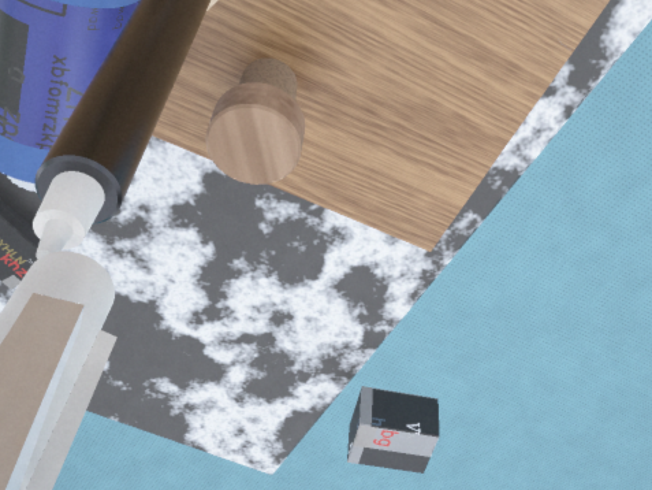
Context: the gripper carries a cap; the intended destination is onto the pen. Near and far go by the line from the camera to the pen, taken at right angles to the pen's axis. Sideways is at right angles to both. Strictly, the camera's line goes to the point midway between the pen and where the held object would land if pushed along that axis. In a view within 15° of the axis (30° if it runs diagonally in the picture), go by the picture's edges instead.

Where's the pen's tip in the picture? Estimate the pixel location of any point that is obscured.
x=45, y=256
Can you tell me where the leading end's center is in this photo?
x=71, y=287
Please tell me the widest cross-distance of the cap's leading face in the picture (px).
90 px
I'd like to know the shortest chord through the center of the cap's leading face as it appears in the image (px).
70 px
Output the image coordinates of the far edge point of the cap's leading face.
x=55, y=318
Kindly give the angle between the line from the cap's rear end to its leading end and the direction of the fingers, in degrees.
10°
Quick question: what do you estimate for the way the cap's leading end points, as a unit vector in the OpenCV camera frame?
[-0.07, -0.47, 0.88]
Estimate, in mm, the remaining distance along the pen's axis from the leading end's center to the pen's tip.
4.2 mm
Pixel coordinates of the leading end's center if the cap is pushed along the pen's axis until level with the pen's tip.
x=80, y=268
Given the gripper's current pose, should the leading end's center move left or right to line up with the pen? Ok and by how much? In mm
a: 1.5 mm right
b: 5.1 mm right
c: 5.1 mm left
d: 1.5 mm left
c
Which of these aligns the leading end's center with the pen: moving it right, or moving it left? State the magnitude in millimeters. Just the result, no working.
Left, 5.1 mm
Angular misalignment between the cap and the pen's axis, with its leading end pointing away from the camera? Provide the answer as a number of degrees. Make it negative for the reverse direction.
+10
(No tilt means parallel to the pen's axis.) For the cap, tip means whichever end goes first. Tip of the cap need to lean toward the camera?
Yes
